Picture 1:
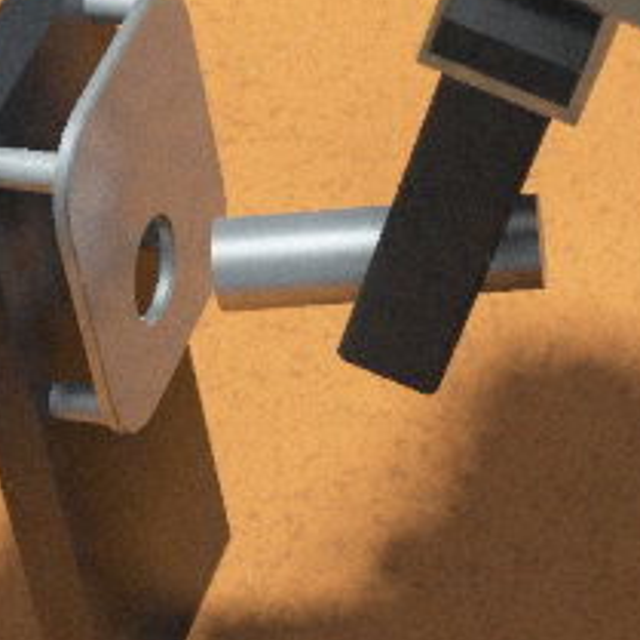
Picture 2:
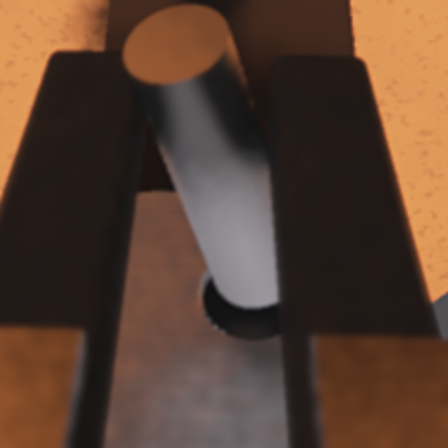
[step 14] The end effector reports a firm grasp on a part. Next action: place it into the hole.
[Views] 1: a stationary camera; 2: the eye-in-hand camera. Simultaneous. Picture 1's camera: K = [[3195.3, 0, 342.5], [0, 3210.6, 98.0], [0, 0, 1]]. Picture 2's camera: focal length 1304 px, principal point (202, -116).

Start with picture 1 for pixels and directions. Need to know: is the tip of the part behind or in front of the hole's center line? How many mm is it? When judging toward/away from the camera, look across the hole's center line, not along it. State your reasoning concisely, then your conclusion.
Picture 1: leading end at (219, 265), hole at (155, 269)
Picture 2: leading end at (259, 266), hole at (251, 293)
Let g be the gap along the axis, d the offset away from picture 1's camera, and s the offset downward in picture 1
s ≈ -1.4 mm
In picture 1 it looks 8.2 mm out along the axis: 0.93 g + 0.36 d = 8.2
In picture 2 it looks 0.8 mm across the axis (right is positive): -0.75 d + 0.66 s = 0.8
Solving: g = 9.7 mm, d = -2.3 mm
=> In front, 2.3 mm

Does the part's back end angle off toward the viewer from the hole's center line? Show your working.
If it were straight, the part would be seen about 70° from end-on
It's seen about 81° from end-on
Its back end leans 81 - 70 = 11° away from the viewer, so its leading end points toward the viewer
=> No

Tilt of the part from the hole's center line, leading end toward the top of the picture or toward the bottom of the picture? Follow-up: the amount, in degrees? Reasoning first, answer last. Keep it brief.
Leading end at (219, 265)
30 mm back along its center line: (448, 248)
If it were straight, that would be at (439, 290)
The difference has a component of 43.2 px toward the top of the picture
At about 7.86 px/mm, that's 43.2 / 7.86 = 5.5 mm
Its back end leans asin(5.5 / 30) = 11° that way, so its leading end points toward the bottom of the picture
=> Down, 11 degrees
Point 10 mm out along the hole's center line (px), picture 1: (226, 277)
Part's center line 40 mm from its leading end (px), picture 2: (180, 55)
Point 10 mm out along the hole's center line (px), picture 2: (253, 248)
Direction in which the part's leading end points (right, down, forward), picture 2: [0.25, 0.77, 0.59]
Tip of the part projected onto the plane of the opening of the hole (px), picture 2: (256, 310)
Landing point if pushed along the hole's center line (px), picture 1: (150, 257)
